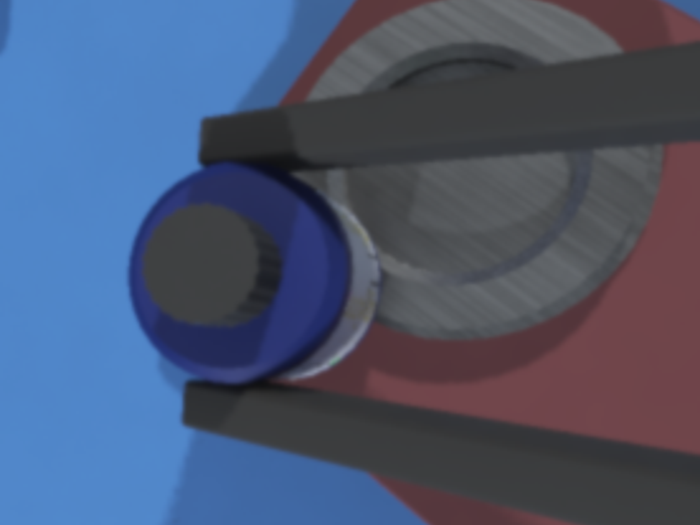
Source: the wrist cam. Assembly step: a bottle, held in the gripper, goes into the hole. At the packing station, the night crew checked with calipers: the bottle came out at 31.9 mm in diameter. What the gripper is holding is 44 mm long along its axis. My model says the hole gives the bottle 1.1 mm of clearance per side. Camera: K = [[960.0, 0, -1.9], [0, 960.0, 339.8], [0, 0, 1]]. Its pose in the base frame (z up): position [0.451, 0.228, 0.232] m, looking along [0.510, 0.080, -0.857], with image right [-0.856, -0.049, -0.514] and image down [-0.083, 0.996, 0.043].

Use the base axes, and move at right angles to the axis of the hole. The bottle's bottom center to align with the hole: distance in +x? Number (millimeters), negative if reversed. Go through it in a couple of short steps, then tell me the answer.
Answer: Move right ≈ 25.3 mm, along [-1.00, -0.06, 0.00]
Move down in the image ≈ -19.0 mm, along [-0.06, 1.00, 0.00]
x: 25.3 × -1.0 + -19.0 × -0.06 = -24.2 mm
Answer: -24.2
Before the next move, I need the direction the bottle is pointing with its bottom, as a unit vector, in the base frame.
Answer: [0.00, 0.06, -1.00]
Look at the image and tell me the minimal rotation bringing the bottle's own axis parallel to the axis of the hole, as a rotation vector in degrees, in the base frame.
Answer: [-3, 0, 0]
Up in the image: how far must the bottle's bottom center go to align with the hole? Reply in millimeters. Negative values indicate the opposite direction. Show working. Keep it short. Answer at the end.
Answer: Bottom at [284, 285], hole at [451, 165]
Gap along the axis ≈ 2.2 mm
Pushed straight in, it lands at [288, 286]
Its miss has a component of 115.3 px down in the image
Scale that way ≈ 6.07 px/mm
Offset = 115.3 / 6.07 = 19.0 mm
Answer: +19.0
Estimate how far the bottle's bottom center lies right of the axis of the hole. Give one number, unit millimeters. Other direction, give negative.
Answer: -25.3
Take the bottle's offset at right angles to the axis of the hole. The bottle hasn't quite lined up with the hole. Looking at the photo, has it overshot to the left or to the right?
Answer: It has overshot to the left.
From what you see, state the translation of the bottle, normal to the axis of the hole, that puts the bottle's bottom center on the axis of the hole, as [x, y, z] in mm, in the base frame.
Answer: [-24.2, -20.4, 0.0]
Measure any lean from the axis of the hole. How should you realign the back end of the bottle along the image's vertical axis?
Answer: Tilt it down
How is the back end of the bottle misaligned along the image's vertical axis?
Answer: Tilted up
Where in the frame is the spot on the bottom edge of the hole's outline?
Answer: [449, 273]
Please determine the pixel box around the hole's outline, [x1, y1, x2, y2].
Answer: [339, 56, 577, 273]
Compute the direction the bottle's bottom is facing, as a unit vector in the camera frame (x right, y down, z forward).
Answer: [0.51, 0.02, 0.86]
